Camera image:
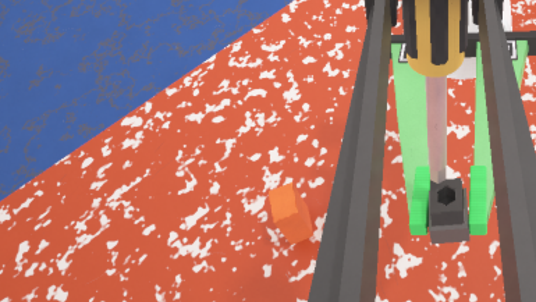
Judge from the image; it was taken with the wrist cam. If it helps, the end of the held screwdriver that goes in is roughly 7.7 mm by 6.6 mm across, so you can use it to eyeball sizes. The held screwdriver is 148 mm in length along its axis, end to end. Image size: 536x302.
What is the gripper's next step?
Swing the held screwdriver's back end 4° left, pivoting on its tip. Shift the held screwdriver 2 mm right and 5 mm to the near side. Then guide it straight in.
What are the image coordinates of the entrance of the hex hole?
[446, 195]
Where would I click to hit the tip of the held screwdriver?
[438, 176]
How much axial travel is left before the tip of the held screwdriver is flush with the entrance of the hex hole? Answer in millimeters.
7 mm
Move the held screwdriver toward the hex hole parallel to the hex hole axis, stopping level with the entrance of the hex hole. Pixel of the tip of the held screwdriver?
[439, 184]
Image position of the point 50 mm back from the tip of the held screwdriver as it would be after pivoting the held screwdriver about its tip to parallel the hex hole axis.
[426, 101]
